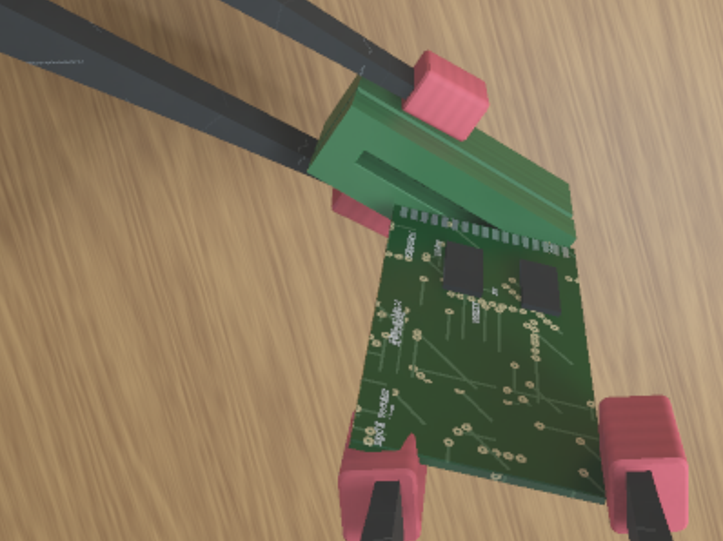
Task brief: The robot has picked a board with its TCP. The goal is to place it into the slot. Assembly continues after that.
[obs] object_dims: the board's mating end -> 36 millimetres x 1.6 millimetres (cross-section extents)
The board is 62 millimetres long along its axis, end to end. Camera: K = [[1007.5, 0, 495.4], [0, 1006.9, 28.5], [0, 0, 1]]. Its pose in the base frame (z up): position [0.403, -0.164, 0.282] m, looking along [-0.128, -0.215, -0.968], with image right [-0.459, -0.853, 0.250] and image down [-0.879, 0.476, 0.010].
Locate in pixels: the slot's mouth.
x=443, y=205
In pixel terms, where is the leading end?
x=484, y=229
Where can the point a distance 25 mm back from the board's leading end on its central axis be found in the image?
x=482, y=307
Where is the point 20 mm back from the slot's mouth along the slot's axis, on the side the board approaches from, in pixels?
x=437, y=264
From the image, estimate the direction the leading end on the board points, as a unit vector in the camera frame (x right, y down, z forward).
[0.00, -0.34, 0.94]
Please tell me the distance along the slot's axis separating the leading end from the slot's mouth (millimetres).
1 mm
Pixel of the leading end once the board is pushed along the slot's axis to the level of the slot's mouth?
x=484, y=227
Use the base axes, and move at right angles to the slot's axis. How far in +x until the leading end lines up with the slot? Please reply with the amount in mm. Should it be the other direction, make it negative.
8
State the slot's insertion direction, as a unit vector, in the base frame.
[0.18, -0.36, -0.91]
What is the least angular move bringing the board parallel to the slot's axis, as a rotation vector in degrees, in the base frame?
[0, 0, 0]
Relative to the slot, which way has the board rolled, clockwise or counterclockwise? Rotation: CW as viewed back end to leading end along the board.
Counterclockwise
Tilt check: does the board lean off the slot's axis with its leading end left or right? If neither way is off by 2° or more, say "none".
none
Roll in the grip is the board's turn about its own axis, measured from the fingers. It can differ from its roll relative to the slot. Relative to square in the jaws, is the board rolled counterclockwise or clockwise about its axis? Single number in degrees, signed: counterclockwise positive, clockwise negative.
-18.5
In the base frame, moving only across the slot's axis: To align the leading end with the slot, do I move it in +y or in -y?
+y
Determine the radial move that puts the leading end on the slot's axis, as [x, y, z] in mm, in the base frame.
[7.8, 4.9, -0.4]
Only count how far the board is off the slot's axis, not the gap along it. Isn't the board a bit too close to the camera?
No
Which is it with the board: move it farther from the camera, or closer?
Move it closer to the camera, 4 mm.
